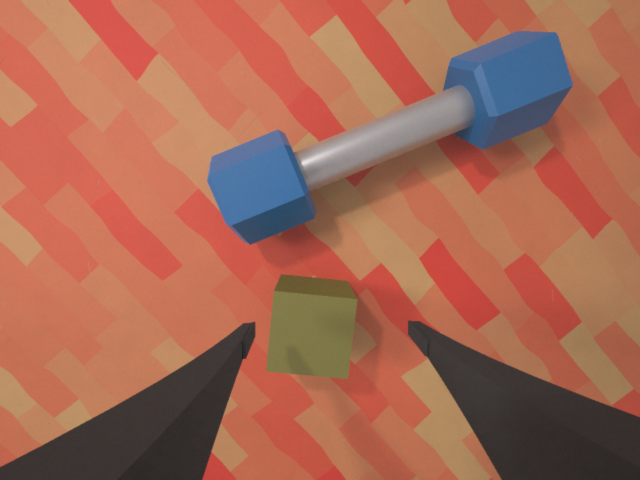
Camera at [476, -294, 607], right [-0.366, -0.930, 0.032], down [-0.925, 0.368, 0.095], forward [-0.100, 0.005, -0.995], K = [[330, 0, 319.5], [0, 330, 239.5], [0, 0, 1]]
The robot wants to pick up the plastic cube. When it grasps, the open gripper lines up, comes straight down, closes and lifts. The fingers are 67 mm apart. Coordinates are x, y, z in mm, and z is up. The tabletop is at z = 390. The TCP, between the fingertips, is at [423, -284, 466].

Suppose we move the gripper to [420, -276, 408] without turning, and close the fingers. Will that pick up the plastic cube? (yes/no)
yes

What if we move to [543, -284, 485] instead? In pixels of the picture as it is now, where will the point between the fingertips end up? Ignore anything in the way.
[210, 37]

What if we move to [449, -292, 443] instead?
[325, 258]
